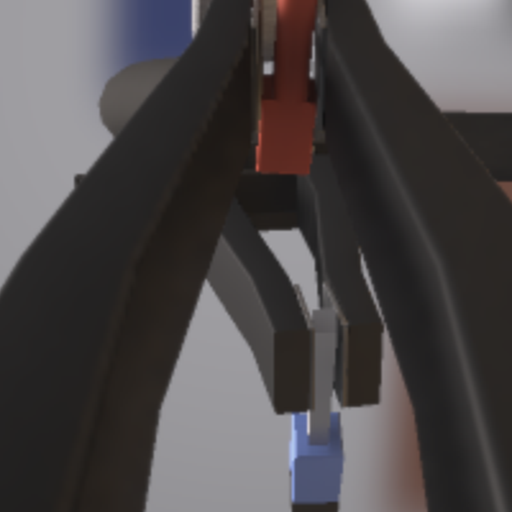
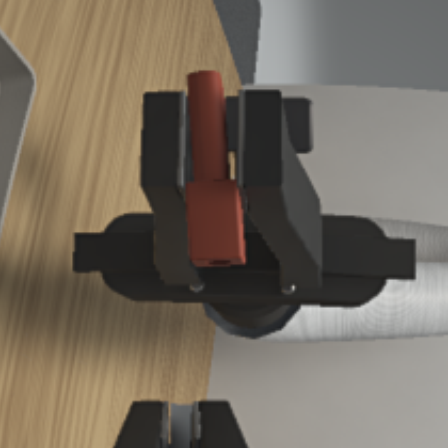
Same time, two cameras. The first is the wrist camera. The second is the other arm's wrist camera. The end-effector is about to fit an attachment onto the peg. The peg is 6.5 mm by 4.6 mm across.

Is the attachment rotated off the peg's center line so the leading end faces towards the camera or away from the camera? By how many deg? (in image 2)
away, 7°
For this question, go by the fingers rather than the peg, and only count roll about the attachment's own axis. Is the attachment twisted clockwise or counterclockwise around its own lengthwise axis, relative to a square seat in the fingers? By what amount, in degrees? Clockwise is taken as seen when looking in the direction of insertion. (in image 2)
0°
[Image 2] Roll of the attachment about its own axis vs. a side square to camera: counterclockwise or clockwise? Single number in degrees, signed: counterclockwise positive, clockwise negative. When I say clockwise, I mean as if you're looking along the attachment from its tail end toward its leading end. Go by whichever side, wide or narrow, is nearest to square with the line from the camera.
-4
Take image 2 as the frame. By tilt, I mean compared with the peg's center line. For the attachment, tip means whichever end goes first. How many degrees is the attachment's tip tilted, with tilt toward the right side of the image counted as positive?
5°
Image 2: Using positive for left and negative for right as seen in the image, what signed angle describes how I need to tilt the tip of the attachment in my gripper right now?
5°
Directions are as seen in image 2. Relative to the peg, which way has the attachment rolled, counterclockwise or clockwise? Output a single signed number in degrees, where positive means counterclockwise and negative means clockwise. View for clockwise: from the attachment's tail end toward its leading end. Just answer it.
-2
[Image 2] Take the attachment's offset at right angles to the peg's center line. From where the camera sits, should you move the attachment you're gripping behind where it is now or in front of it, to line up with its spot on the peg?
Behind
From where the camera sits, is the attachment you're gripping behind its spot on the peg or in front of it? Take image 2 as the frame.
In front
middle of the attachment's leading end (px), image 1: (282, 159)
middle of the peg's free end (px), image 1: (324, 320)
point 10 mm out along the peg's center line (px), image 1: (326, 286)
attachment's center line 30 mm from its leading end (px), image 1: (295, 13)
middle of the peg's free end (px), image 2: (182, 404)
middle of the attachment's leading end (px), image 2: (218, 262)
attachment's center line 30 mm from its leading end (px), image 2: (208, 119)
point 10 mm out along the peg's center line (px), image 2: (184, 359)
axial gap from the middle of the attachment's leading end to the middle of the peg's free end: 28.0 mm
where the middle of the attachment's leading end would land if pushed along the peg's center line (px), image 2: (213, 404)
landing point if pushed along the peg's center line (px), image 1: (282, 262)
